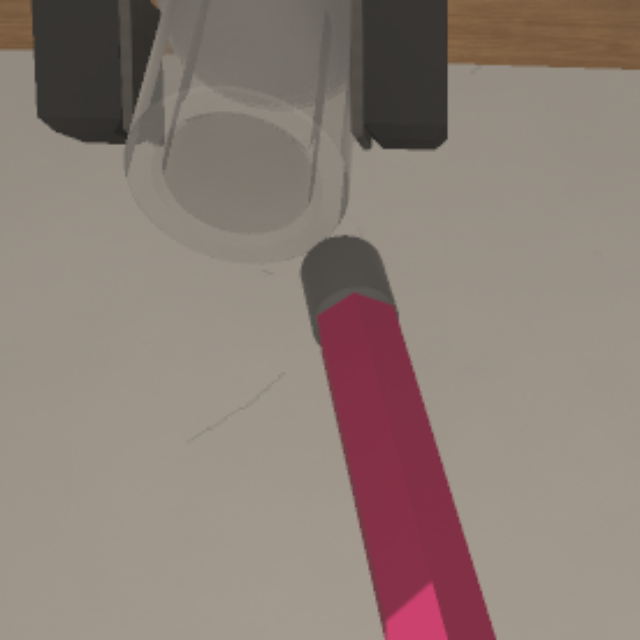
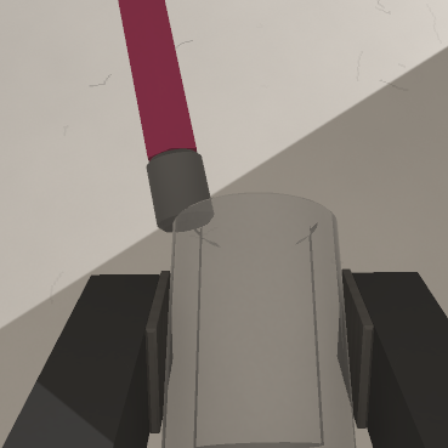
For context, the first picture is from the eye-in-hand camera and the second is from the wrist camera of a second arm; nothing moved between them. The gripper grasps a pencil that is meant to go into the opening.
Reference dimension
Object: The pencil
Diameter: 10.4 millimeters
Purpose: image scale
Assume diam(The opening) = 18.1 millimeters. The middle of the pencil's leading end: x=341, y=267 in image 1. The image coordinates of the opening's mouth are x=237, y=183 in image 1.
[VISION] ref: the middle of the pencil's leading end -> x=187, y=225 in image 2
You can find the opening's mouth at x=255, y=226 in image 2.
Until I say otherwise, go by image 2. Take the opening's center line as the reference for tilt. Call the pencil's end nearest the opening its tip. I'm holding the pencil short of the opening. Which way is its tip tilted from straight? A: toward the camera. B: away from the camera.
B
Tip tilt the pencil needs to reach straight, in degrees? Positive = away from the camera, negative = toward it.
-9°
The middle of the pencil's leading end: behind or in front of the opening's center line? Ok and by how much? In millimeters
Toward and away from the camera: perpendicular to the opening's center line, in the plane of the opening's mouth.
behind, 9.9 mm
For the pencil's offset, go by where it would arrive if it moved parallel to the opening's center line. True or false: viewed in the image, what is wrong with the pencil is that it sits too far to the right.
False
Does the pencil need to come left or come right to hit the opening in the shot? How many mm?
Right, 11.7 mm
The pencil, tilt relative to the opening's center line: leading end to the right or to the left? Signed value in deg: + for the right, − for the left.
13
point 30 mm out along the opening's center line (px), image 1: x=204, y=368
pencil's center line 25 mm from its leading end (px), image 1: x=373, y=391
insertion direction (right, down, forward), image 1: [-0.02, -0.80, 0.60]
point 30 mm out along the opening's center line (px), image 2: x=253, y=76
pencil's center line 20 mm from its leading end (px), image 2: x=166, y=124
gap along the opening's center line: 4.1 mm
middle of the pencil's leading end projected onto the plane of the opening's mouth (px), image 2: x=186, y=247
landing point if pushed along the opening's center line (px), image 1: x=343, y=245
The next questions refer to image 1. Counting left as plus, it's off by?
-13.7 mm
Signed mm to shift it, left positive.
13.7 mm
